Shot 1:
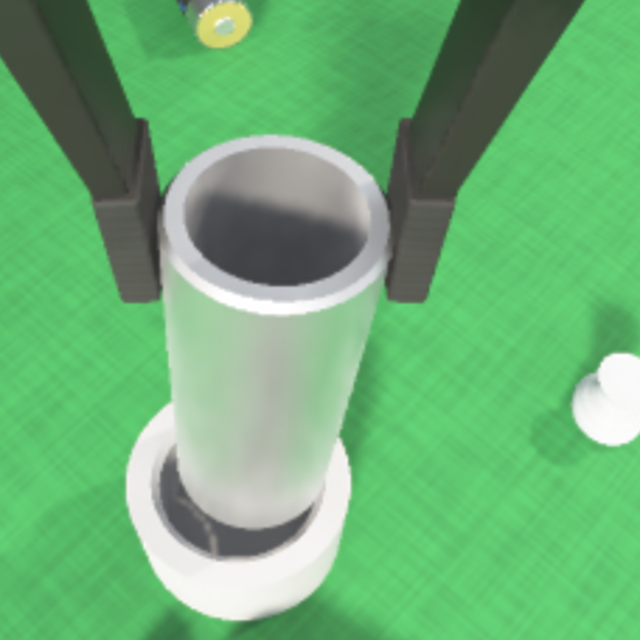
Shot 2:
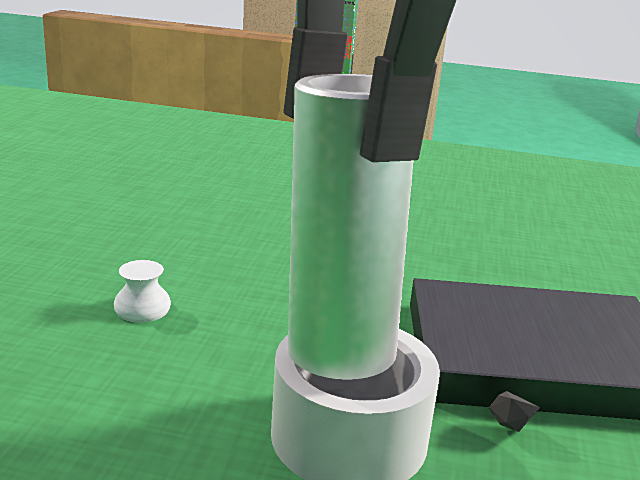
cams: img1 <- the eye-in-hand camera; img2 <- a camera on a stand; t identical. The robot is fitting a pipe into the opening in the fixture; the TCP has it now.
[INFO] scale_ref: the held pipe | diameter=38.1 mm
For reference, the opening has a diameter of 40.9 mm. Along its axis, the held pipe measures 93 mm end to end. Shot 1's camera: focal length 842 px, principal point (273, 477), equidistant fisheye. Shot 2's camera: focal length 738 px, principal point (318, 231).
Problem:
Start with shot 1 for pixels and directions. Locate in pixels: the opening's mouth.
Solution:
(237, 479)

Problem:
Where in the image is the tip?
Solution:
(252, 458)

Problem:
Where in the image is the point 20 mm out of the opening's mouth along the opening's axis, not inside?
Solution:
(234, 445)

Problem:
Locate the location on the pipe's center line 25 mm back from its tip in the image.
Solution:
(257, 412)

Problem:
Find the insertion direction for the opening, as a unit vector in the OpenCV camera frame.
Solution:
[0.00, 0.40, 0.92]

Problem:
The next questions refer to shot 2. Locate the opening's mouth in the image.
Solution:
(357, 361)

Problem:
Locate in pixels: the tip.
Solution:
(342, 349)

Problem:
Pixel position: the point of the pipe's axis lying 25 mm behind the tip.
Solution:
(345, 285)

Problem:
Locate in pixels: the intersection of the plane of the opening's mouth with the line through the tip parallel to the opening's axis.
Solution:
(341, 358)

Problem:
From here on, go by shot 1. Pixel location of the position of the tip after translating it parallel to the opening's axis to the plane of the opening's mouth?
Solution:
(253, 464)

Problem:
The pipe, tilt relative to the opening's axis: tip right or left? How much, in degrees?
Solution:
4 degrees left

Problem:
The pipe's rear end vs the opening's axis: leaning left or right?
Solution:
Right

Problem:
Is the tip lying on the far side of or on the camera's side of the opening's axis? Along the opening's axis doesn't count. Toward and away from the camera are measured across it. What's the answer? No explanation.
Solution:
Far side

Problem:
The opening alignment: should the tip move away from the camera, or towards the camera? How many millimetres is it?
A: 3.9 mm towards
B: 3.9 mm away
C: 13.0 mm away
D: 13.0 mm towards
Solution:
A
